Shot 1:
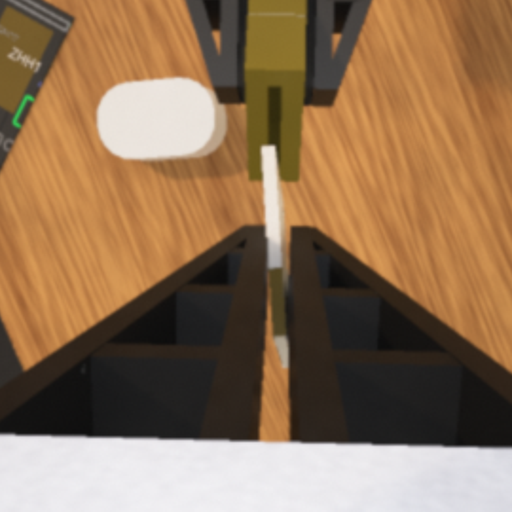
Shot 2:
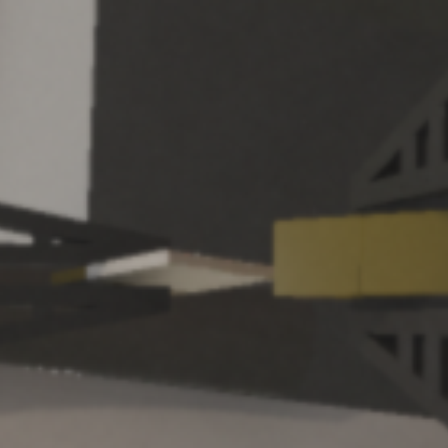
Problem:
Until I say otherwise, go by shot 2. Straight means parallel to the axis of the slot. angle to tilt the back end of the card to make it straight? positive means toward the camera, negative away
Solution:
+12°
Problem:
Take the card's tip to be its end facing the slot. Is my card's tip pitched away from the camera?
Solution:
No.
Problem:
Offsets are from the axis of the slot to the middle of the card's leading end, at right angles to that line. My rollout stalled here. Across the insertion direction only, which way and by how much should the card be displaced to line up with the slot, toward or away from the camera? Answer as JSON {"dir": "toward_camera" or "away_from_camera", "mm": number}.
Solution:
{"dir": "away_from_camera", "mm": 6.2}
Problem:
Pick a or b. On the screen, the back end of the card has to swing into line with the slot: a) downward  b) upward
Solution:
b
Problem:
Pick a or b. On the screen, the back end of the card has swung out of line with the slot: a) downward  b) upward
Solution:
a
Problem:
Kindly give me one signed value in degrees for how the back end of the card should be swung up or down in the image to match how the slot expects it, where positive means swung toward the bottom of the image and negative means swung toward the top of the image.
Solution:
-5°
